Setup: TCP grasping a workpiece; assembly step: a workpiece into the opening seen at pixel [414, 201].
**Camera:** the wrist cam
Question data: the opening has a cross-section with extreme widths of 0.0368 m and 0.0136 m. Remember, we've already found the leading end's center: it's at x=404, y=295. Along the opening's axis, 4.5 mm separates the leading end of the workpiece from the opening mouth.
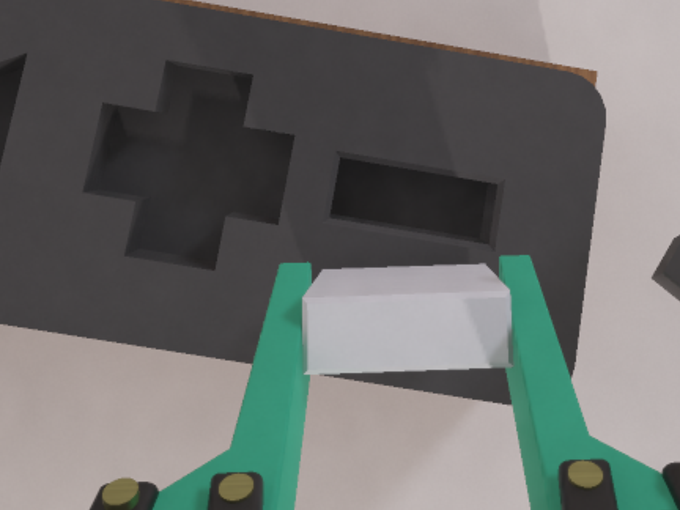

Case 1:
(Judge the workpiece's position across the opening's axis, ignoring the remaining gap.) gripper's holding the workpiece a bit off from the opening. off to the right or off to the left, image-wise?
to the left

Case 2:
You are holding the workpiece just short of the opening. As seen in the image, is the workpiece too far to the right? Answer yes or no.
No

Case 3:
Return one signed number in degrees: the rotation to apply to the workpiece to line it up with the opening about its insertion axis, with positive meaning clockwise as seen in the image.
11

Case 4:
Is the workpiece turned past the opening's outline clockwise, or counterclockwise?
counterclockwise

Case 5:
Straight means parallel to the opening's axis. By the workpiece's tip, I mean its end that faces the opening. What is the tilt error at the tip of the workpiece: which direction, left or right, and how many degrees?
Right, 3°

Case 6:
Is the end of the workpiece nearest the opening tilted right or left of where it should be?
right

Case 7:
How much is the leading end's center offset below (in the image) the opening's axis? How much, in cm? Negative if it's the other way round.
1.99

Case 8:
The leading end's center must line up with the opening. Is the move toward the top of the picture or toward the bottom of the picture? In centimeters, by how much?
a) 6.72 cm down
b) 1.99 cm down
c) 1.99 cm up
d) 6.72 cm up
c

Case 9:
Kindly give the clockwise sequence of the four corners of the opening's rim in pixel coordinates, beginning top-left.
x=340, y=157, x=498, y=184, x=489, y=245, x=329, y=218

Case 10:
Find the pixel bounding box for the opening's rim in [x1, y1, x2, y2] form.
[329, 157, 498, 245]

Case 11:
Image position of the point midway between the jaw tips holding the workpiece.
x=406, y=297

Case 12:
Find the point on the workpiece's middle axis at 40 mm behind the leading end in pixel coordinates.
x=406, y=324

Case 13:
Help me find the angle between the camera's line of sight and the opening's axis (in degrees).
5°

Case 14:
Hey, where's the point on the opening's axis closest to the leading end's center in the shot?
x=416, y=202

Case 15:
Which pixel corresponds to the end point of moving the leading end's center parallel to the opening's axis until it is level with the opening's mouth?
x=403, y=292

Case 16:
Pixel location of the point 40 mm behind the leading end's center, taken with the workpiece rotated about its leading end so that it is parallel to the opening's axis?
x=419, y=329
